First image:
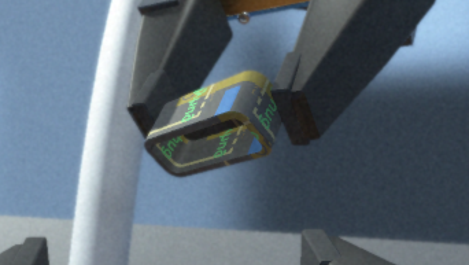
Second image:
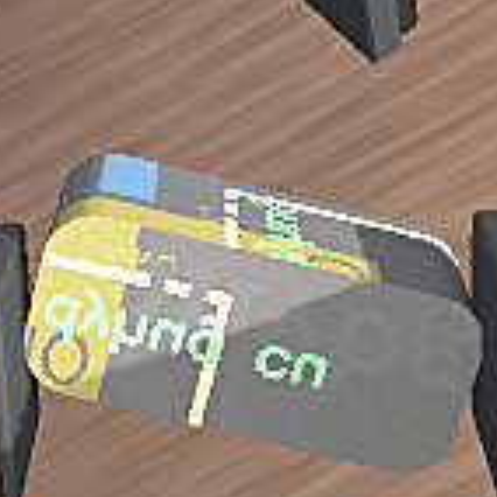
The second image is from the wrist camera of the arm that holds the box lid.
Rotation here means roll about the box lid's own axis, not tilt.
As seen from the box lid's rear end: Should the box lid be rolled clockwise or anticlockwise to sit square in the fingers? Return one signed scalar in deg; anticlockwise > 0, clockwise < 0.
+16
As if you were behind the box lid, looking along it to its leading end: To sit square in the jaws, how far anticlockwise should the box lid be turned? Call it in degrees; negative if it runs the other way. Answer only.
+16
